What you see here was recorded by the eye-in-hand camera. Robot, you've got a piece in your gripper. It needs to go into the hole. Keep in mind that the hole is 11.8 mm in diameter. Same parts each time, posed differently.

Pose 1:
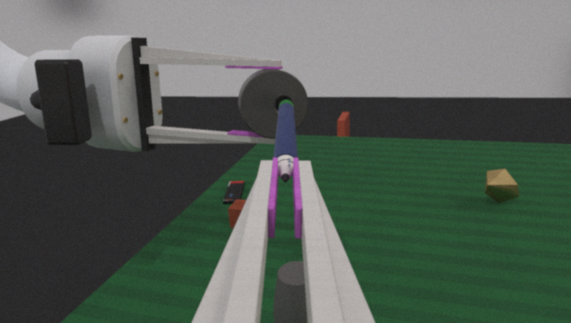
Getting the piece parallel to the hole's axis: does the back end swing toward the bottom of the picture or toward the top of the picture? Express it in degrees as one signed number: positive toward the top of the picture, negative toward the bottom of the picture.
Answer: +2
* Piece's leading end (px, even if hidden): (286, 106)
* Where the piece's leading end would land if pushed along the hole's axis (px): (284, 104)

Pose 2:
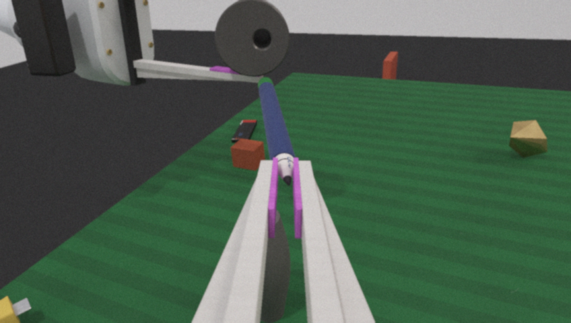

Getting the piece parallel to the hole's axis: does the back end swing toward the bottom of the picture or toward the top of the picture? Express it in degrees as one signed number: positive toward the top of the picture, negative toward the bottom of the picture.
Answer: +1
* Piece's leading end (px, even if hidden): (265, 84)
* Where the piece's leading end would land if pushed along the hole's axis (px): (265, 82)

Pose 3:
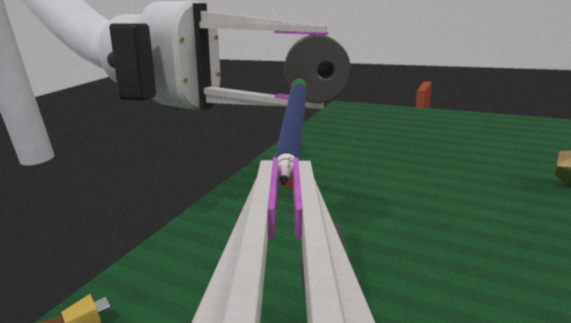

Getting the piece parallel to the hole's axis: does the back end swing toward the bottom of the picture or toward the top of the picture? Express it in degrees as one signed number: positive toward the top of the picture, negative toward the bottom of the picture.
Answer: +4
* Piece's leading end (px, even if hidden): (299, 85)
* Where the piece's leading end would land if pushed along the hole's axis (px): (299, 79)

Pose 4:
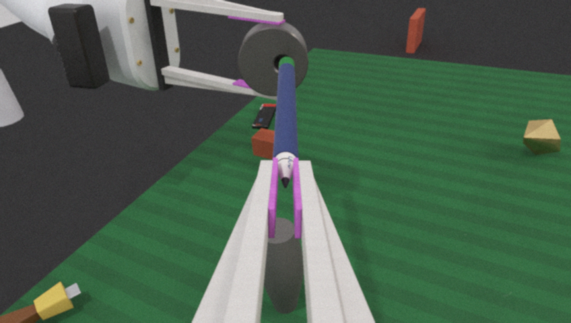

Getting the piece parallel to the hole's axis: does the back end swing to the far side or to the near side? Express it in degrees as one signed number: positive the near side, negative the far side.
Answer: 0
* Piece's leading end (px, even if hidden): (286, 63)
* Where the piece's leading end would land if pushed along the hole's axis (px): (286, 58)

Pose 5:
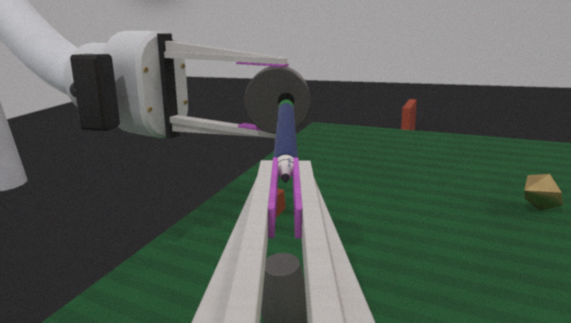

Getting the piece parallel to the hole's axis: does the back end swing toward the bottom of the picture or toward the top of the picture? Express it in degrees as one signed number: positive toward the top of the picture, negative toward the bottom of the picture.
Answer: 0
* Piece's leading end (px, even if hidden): (286, 106)
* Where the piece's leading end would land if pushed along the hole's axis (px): (286, 102)

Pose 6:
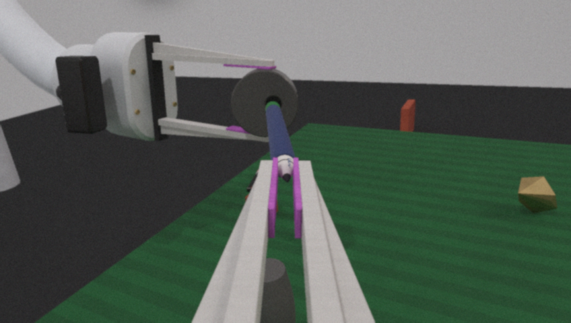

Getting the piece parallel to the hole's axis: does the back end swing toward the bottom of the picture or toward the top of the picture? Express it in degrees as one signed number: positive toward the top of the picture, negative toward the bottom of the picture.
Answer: -1
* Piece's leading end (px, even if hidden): (272, 108)
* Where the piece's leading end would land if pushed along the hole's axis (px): (273, 105)

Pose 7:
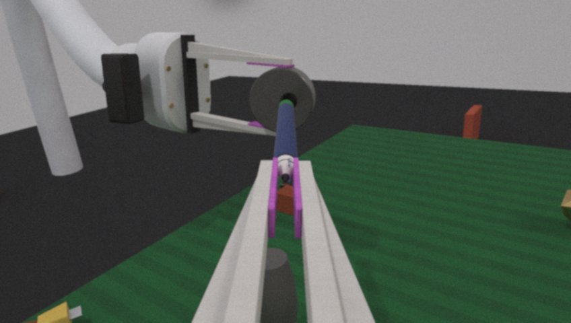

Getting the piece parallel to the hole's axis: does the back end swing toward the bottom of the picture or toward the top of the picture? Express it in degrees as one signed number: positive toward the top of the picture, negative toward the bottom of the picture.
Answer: 0
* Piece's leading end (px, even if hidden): (286, 106)
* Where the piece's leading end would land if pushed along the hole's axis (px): (291, 100)

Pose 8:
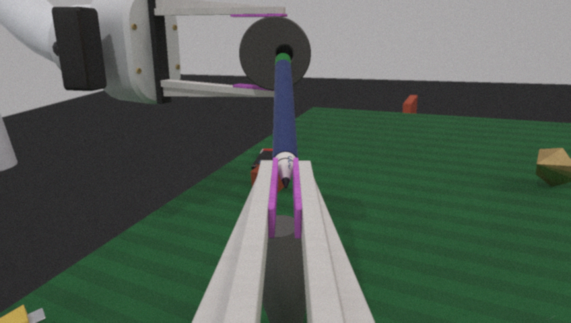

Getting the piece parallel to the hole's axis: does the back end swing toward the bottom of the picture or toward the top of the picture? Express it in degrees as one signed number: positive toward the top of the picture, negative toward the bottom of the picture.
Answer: +14
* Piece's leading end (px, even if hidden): (282, 60)
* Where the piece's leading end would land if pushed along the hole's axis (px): (283, 59)
